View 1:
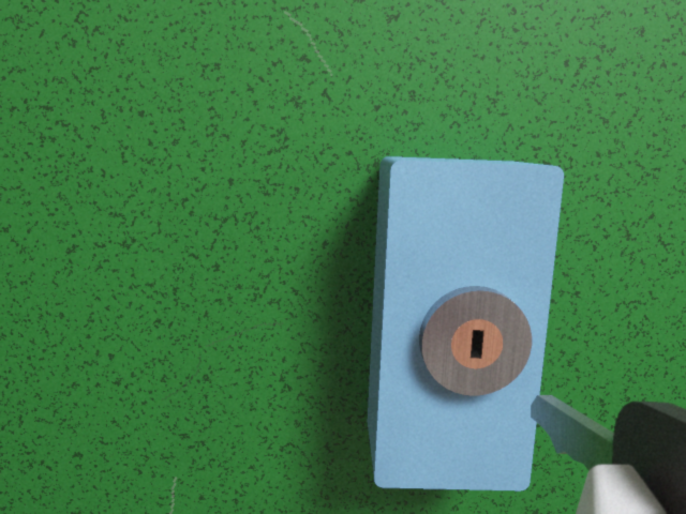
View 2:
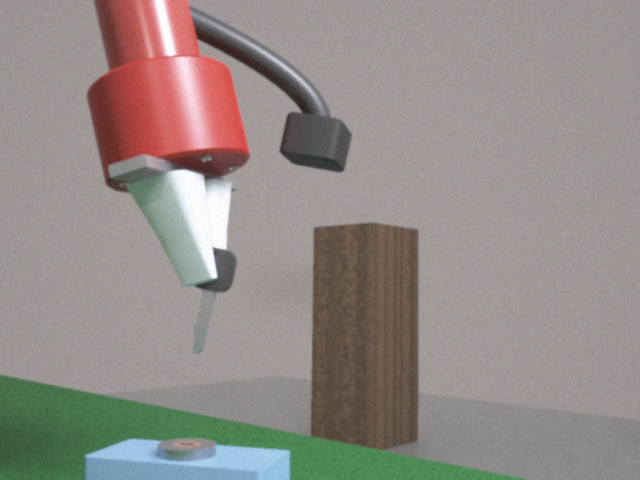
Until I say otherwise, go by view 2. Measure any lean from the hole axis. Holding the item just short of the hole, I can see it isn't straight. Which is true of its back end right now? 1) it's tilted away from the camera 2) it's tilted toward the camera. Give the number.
2
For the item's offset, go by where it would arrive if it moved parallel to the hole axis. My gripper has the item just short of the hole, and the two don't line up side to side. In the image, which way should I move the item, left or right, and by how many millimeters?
Left, 2.6 mm
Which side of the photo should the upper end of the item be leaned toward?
The left.
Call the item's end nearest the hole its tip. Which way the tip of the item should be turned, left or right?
It should be turned to the right.
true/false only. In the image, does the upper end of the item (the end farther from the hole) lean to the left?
false
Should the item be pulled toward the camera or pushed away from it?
pushed
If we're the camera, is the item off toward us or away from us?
toward us
